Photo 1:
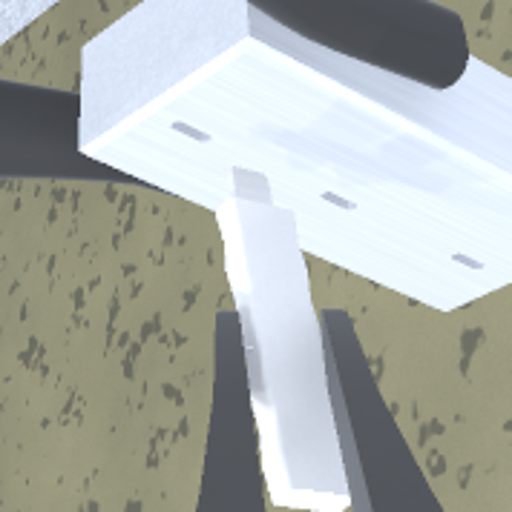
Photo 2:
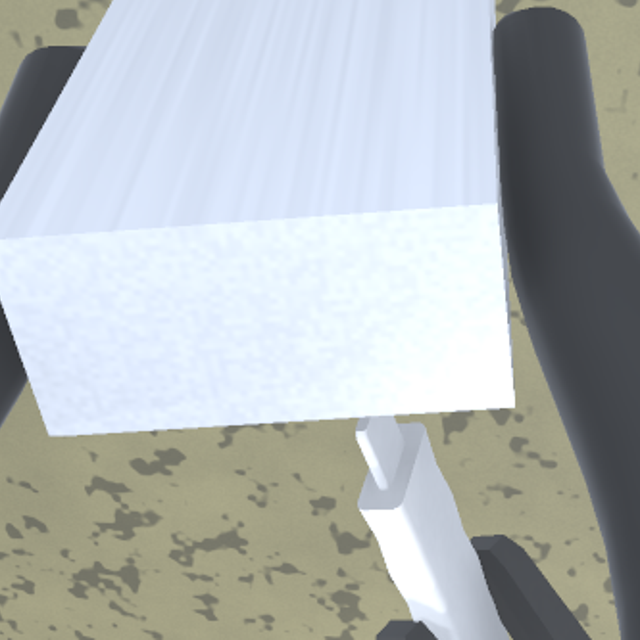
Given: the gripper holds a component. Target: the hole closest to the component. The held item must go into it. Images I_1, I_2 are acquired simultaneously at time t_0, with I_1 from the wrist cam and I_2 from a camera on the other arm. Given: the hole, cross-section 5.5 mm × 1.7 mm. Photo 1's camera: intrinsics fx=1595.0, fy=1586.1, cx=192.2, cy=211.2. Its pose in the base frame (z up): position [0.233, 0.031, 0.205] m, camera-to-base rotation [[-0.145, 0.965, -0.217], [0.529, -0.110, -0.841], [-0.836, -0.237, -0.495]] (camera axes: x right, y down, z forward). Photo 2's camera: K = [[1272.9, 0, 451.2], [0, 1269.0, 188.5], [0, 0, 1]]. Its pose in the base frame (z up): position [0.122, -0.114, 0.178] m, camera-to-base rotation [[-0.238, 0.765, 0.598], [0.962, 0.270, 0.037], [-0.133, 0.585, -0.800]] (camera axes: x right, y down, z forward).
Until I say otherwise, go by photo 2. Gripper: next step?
Tilt the component's rear end 11° to the left, pivoting on its tip. Roll it 12° clockwise, as seen from its rear end. Move the component 7 mm to the left and 1 mm nearer to the camera. Then push it straight in.

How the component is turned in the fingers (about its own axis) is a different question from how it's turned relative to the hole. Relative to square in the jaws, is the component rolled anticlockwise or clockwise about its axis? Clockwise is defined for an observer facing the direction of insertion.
clockwise
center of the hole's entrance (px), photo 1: (191, 131)
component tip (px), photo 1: (247, 172)
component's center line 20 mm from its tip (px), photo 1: (277, 321)
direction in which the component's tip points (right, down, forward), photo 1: [-0.13, -0.78, 0.61]
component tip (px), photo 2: (367, 409)
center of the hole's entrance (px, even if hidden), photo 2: (262, 365)
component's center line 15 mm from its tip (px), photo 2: (427, 545)
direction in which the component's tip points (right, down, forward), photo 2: [-0.27, -0.80, -0.53]
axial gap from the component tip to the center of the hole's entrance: 7 mm
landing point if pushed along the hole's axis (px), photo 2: (354, 332)
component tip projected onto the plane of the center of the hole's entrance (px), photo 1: (245, 118)

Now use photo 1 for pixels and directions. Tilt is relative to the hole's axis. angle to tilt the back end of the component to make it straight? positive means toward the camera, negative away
-7°

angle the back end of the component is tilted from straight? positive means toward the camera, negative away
+7°
